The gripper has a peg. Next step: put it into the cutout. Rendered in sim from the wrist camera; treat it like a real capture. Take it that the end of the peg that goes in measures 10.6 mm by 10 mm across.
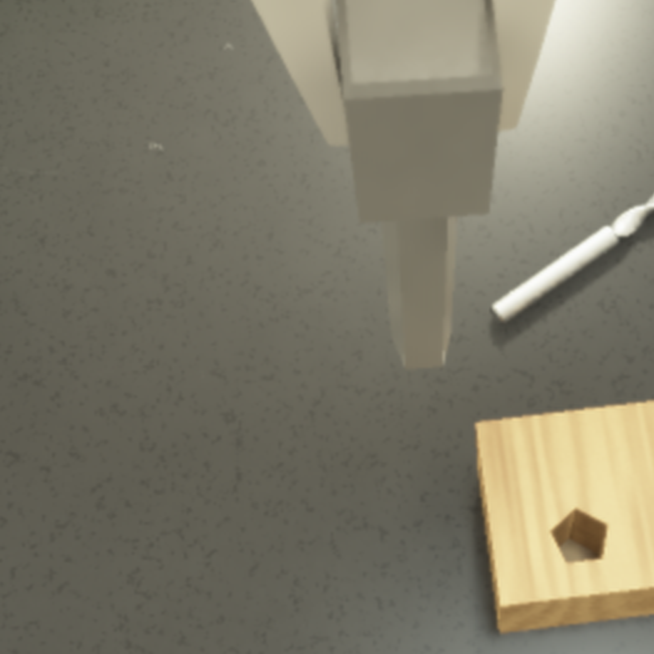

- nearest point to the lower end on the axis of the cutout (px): x=588, y=506
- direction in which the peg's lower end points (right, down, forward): [-0.03, 0.26, 0.96]
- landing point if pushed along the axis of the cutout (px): x=427, y=386
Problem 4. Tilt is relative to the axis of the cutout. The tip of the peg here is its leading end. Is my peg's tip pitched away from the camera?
Yes.
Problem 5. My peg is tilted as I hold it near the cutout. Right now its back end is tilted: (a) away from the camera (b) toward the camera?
b
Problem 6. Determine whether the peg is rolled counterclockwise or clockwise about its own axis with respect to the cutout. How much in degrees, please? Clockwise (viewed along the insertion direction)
1.6° clockwise
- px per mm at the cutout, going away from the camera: 5.3
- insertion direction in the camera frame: [0.02, 0.37, 0.93]
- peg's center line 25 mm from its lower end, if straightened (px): x=412, y=273
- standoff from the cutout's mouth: 17 mm
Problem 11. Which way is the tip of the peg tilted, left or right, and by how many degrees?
Left, 3.4 degrees
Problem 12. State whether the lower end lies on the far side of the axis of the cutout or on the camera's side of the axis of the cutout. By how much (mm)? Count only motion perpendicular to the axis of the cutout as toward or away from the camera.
30 mm to the far side
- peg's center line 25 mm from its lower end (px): x=421, y=289
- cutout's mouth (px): x=580, y=537
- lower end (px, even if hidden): x=422, y=345
